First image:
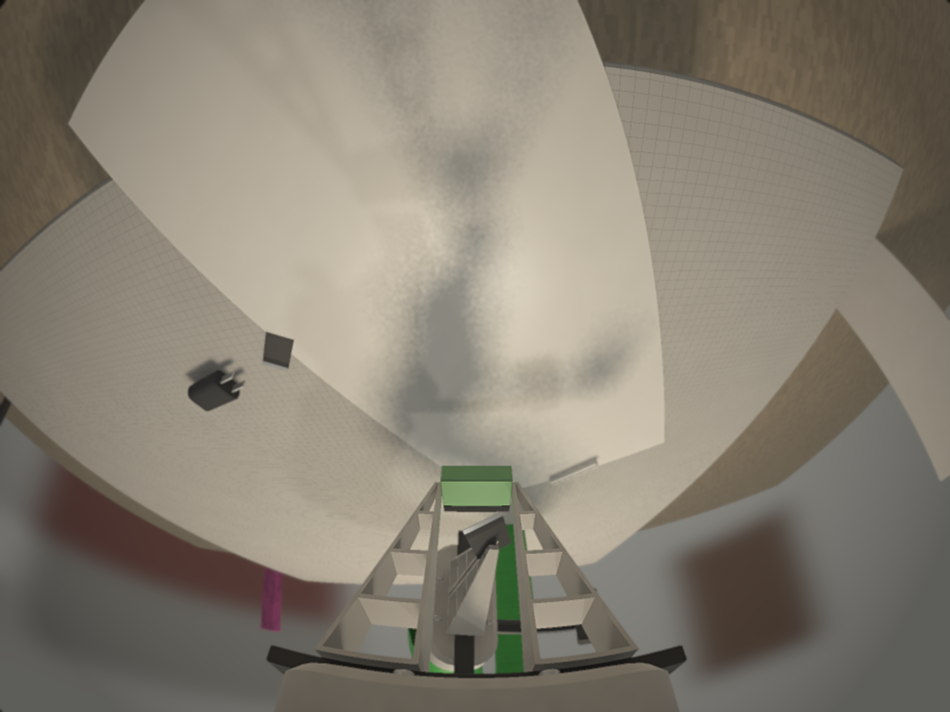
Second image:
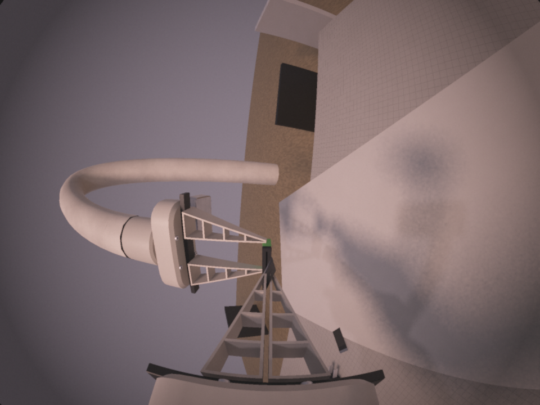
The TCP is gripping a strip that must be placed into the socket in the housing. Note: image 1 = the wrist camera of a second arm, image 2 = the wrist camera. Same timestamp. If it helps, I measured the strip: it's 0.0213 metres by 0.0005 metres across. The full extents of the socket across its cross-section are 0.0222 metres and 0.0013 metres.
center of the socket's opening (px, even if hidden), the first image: (476, 504)
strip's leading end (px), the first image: (482, 521)
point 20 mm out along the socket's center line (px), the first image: (476, 526)
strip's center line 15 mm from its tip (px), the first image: (487, 534)
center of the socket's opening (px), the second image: (266, 262)
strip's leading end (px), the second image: (266, 267)
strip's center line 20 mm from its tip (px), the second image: (268, 275)
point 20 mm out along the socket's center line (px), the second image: (266, 273)
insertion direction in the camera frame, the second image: [-0.03, -0.22, 0.98]
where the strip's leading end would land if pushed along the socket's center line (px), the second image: (266, 259)
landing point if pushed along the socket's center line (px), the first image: (482, 505)

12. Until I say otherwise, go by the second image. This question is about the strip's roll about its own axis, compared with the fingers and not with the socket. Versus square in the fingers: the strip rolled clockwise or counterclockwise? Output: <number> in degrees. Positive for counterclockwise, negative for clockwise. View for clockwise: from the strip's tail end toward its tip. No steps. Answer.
-23

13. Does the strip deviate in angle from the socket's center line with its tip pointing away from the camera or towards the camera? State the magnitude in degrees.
12° away

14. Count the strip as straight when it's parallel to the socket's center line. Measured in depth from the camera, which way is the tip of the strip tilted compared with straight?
Away from the camera

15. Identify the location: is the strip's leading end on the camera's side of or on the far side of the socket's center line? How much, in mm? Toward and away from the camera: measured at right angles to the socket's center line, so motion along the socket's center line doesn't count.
2.7 mm to the camera's side

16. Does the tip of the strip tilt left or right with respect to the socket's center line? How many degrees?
2° left

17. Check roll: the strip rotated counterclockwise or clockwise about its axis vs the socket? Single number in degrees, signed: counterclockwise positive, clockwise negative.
-24

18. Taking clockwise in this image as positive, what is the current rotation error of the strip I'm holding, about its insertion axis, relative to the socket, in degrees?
+24°
